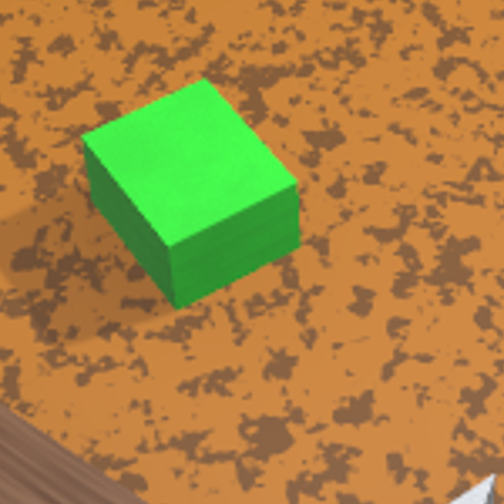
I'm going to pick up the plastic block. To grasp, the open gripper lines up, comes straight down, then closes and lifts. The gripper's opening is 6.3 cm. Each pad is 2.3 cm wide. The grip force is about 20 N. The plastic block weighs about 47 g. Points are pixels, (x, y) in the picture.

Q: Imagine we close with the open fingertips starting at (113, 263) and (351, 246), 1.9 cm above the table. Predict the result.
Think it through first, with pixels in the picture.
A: Way in: clear.
The fingers overlap it by 0.8 cm from their tips.
They only catch its edge, so the first finger pushes it aside.
Answer: A finger catches its edge, and pushes it aside.
